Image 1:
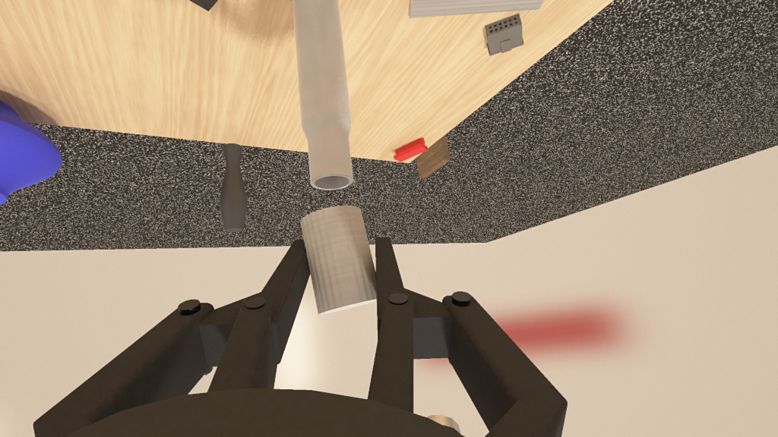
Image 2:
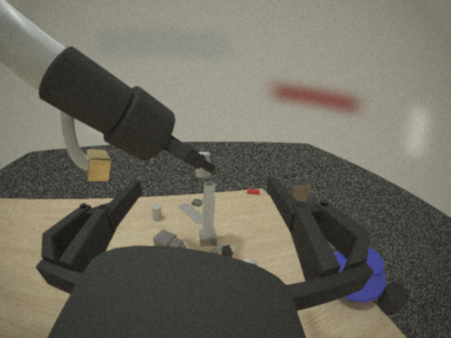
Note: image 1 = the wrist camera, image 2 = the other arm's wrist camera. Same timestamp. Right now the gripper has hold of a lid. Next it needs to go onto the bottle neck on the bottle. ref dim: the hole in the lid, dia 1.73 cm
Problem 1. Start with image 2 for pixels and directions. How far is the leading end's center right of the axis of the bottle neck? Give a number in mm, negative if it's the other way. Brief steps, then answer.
Leading end at (203, 175), bottle neck at (209, 183)
Gap along the axis ≈ 17.4 mm
Pushed straight on, it lands at (203, 185)
Its miss has a component of 6.4 px left
Scale that way ≈ 0.67 px/mm
Offset = 6.4 / 0.67 = 9.6 mm
Answer: -9.6
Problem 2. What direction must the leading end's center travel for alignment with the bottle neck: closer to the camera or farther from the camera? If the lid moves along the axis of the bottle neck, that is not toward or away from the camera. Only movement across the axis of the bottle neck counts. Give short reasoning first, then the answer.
Image 2: leading end at (203, 175), bottle neck at (209, 183)
Image 1: leading end at (331, 216), bottle neck at (332, 182)
Let g be the gap along the axis, d the offset away from image 2's camera, and s the offset to the right in image 2
s ≈ -9.6 mm
In image 2 it looks 12.0 mm out along the axis: 0.9 g + 0.44 d + 0.01 s = 12.0
In image 1 it looks -1.4 mm across the axis (right is positive): 0.82 d - 0.57 s = -1.4
Solving: g = 17.5 mm, d = -8.4 mm
Answer: Farther
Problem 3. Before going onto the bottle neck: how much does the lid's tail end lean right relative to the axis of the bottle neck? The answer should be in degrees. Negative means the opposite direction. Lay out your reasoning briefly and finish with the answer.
Leading end at (203, 175)
30 mm back along its center line: (202, 154)
If it were straight, that would be at (203, 155)
The difference has a component of 1.7 px left
At about 0.72 px/mm, that's 1.7 / 0.72 = 2.4 mm
Its tail end leans asin(2.4 / 30) = 5° that way, so its leading end points right
Answer: -5
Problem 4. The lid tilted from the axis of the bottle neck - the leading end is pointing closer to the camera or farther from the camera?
Closer
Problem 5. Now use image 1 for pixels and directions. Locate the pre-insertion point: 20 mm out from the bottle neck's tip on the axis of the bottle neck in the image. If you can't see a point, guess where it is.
(336, 231)
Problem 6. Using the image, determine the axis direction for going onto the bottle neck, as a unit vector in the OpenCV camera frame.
[-0.12, -0.96, 0.26]
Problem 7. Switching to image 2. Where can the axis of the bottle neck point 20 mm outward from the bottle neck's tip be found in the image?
(210, 171)
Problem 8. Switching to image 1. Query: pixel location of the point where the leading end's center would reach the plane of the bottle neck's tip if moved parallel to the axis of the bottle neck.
(327, 170)
